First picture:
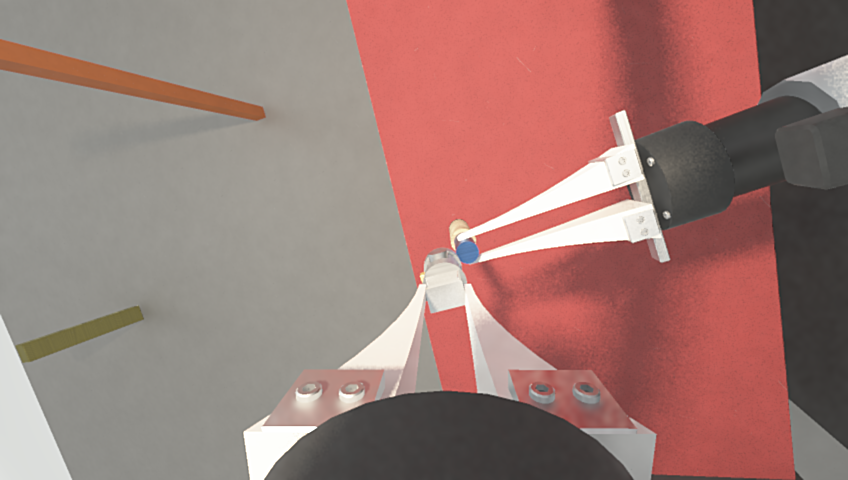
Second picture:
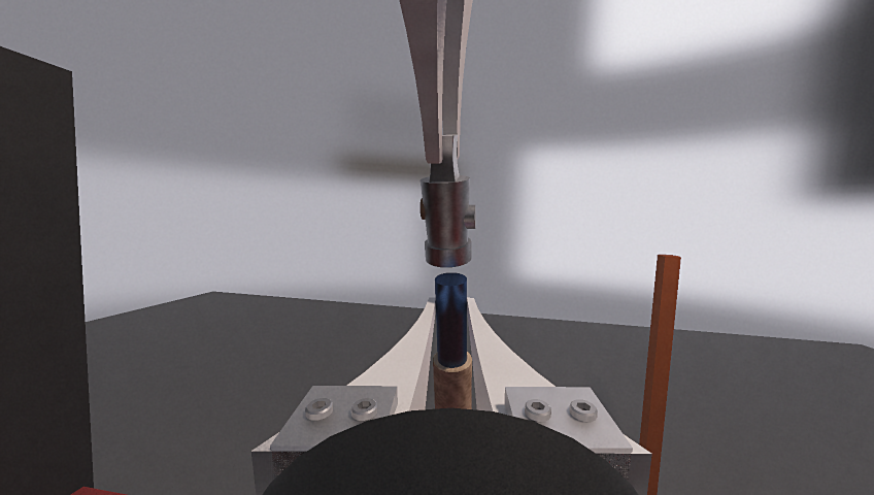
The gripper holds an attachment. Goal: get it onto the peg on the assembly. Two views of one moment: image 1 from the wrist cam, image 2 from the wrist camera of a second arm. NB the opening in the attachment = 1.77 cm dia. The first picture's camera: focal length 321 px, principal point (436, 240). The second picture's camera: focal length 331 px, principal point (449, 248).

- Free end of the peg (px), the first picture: (467, 252)
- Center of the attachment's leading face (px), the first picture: (442, 265)
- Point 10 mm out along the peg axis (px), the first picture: (468, 255)
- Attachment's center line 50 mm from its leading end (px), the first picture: (445, 287)
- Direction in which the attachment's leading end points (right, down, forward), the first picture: [-0.01, -0.17, 0.98]
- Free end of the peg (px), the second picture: (450, 278)
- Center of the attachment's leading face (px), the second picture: (448, 258)
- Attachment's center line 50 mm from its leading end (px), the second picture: (444, 167)
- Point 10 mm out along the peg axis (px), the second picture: (450, 260)
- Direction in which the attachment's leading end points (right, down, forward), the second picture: [0.04, 0.94, 0.35]
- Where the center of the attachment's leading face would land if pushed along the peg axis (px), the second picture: (448, 264)
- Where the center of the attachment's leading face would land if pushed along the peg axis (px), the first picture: (442, 263)
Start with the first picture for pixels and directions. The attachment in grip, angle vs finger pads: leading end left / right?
Left
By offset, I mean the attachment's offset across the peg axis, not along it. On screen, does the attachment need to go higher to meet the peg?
Yes
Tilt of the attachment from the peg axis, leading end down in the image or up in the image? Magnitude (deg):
Up, 0.6 degrees
